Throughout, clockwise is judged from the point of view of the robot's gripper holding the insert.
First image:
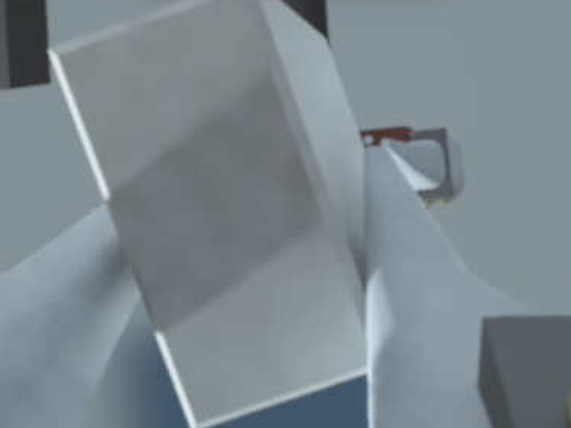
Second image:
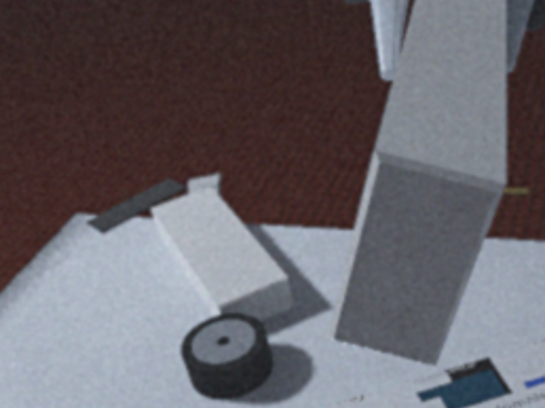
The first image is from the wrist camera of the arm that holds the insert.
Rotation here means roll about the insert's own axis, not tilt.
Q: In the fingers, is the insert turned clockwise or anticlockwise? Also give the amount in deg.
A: Anticlockwise, 19 degrees
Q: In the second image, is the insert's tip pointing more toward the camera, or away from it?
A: Toward
